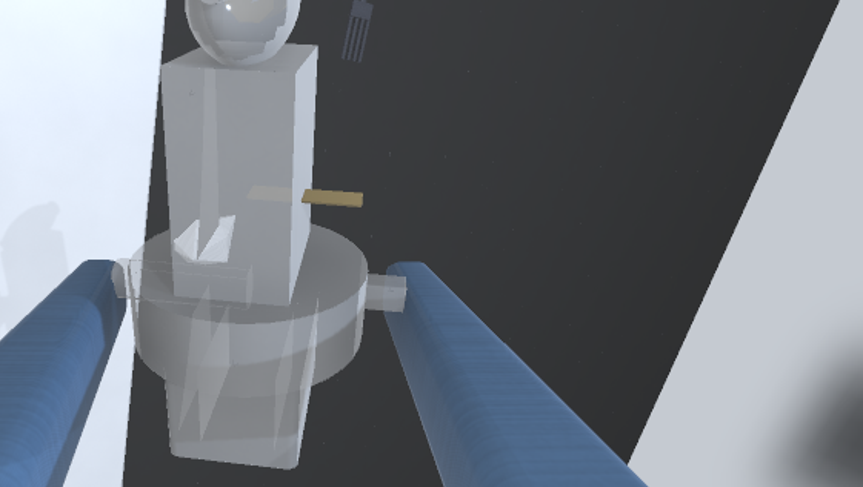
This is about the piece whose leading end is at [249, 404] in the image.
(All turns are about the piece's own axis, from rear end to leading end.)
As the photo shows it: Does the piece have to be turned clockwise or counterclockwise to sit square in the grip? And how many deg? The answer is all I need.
10° counterclockwise
